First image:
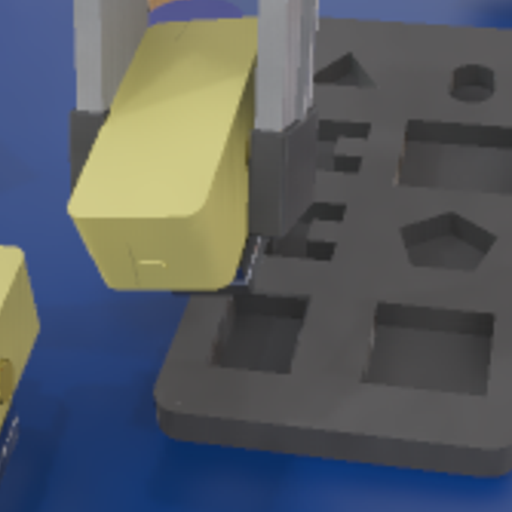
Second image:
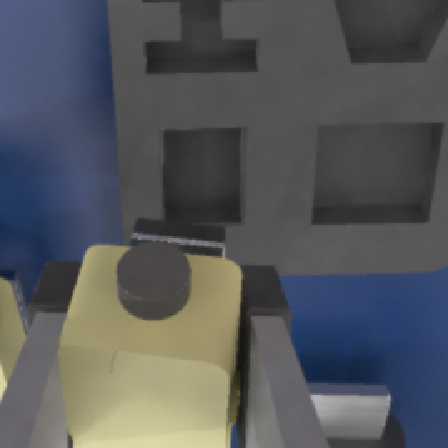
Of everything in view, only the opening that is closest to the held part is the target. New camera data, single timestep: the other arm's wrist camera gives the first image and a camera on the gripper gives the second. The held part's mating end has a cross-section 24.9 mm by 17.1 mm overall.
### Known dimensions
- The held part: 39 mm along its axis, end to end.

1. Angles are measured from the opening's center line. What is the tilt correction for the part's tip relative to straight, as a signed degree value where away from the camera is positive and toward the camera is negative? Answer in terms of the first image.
-7°
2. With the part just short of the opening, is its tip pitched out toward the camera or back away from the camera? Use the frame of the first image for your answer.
Back away from the camera
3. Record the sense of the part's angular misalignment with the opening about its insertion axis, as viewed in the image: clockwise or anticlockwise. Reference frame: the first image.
clockwise
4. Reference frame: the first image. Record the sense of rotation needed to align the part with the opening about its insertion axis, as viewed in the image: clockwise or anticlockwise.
anticlockwise
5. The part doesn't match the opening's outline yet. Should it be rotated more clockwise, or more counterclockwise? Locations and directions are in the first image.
It should be rotated more counterclockwise.
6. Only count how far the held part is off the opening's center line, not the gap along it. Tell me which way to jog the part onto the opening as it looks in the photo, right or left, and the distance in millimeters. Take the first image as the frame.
Right, 5.8 millimeters
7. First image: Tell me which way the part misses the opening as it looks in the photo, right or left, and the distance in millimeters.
Left, 5.8 millimeters
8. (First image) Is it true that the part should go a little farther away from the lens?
Yes
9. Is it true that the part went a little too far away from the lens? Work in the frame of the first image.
No
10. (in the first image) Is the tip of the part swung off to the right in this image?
Yes.
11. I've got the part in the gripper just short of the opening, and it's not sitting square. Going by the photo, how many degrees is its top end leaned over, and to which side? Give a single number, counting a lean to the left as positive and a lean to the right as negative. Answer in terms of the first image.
12°
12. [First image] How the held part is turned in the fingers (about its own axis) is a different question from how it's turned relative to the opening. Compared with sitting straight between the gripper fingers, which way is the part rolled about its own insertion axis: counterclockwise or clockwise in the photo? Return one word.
counterclockwise
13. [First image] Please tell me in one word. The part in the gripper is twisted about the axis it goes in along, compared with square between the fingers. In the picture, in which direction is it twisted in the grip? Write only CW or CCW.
CCW
